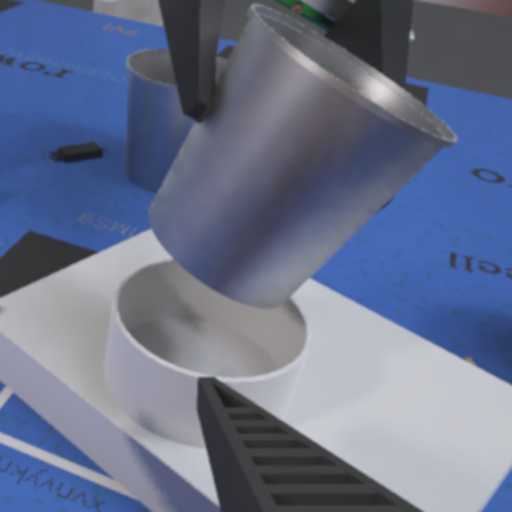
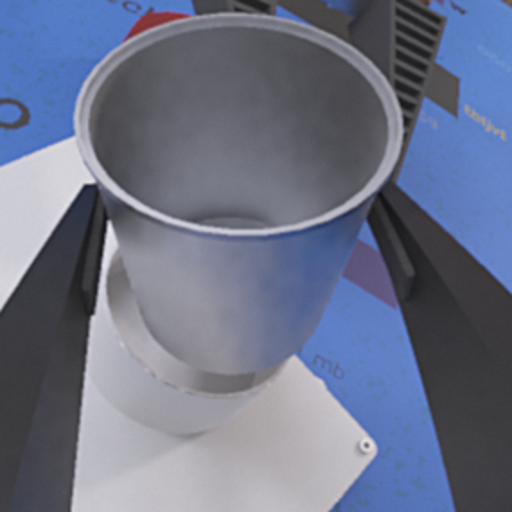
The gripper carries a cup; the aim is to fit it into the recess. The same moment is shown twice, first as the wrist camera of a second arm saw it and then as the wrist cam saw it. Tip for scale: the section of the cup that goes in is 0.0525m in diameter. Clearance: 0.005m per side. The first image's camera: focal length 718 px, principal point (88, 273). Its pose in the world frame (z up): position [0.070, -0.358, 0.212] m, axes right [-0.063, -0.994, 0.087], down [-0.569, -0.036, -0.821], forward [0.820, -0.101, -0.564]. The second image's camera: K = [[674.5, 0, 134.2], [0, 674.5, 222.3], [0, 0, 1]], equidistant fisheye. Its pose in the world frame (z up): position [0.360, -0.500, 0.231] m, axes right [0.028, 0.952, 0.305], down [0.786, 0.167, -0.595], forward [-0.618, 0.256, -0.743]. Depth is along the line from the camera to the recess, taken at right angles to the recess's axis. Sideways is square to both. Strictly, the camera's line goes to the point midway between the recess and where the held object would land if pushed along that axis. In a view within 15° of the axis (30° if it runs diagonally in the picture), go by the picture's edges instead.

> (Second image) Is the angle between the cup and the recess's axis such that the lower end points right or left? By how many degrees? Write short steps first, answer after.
Lower end at (231, 289)
50 mm back along its center line: (237, 163)
If it were straight, that would be at (321, 173)
The difference has a component of 72.3 px left
At about 4.48 px/mm, that's 72.3 / 4.48 = 16.1 mm
Its upper end leans asin(16.1 / 50) = 19° that way, so its lower end points right
Answer: Right, 19 degrees

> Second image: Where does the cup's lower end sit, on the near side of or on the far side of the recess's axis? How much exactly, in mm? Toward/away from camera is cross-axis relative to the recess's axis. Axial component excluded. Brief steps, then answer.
The second image: lower end at (231, 289), recess at (204, 300)
The first image: lower end at (218, 251), recess at (211, 312)
Let g be the gap along the axis, d the offset away from the second image's camera, and s the offset to the right in the second image
s ≈ 4.4 mm
In the second image it looks 6.9 mm out along the axis: 0.64 g + 0.77 d - 0.01 s = 6.9
In the first image it looks 19.7 mm out along the axis: 0.81 g - 0.56 d + 0.17 s = 19.7
Solving: g = 18.8 mm, d = -6.6 mm
Answer: Near side, 6.6 mm

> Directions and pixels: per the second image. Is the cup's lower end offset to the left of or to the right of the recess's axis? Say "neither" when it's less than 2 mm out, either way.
Right
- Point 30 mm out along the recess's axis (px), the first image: (229, 235)
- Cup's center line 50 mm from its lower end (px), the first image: (314, 122)
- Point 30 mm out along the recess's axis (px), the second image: (246, 243)
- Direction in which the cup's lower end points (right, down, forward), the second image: [0.09, 0.63, 0.77]
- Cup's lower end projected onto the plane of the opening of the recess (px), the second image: (205, 322)
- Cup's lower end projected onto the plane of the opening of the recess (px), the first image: (207, 298)

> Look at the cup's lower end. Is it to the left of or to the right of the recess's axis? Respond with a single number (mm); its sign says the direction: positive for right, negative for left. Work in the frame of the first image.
-2.3

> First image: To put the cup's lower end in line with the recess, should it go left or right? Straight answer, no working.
Right

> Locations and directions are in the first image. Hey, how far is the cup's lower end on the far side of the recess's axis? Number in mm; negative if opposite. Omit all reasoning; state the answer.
7.5

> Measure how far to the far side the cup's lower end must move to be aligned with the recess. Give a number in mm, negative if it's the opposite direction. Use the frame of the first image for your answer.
-7.5
